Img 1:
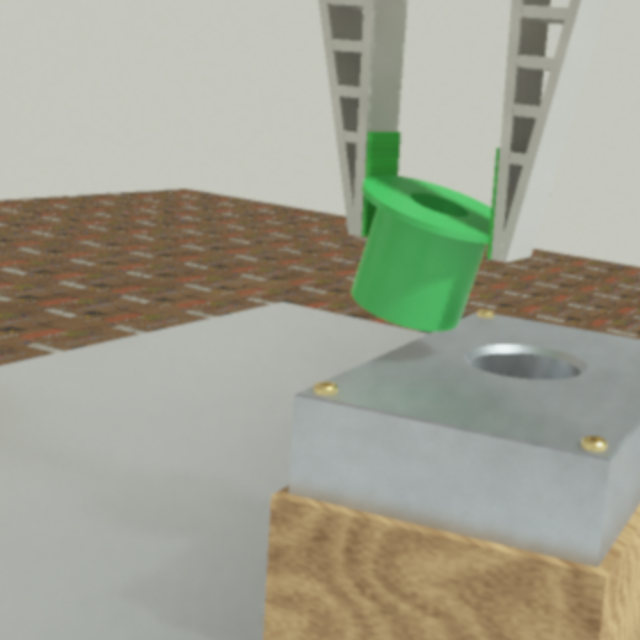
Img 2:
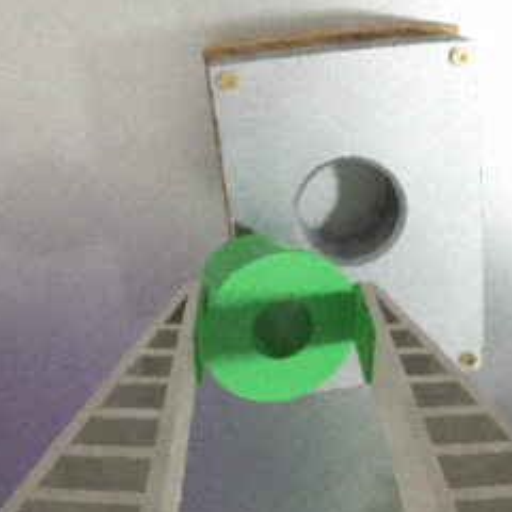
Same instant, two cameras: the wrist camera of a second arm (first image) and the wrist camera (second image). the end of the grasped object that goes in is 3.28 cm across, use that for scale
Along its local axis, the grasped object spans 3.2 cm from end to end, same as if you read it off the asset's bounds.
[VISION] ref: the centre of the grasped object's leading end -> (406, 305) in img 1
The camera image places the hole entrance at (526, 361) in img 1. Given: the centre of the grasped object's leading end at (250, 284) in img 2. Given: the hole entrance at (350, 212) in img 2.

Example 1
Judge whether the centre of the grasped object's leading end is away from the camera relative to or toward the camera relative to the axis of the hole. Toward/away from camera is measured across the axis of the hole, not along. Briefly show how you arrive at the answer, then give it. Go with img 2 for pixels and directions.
Img 2: leading end at (250, 284), hole at (350, 212)
Img 1: leading end at (406, 305), hole at (526, 361)
Let g be the gap along the axis, d the offset away from img 2's camera, and s the offset to the right in img 2
s ≈ -34.9 mm
In img 2 it looks 7.5 mm out along the axis: 0.32 g + 0.92 d + 0.23 s = 7.5
In img 1 it looks 13.0 mm out along the axis: 0.96 g - 0.26 d - 0.07 s = 13.0
Solving: g = 14.2 mm, d = 11.9 mm
Answer: away
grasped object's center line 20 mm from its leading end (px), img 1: (426, 243)
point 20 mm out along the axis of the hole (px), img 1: (532, 296)
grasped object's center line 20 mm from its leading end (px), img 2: (269, 311)
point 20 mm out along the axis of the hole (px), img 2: (359, 233)
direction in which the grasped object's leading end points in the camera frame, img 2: [-0.27, -0.37, 0.89]
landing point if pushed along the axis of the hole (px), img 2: (250, 267)
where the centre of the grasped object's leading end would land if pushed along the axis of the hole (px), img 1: (402, 352)
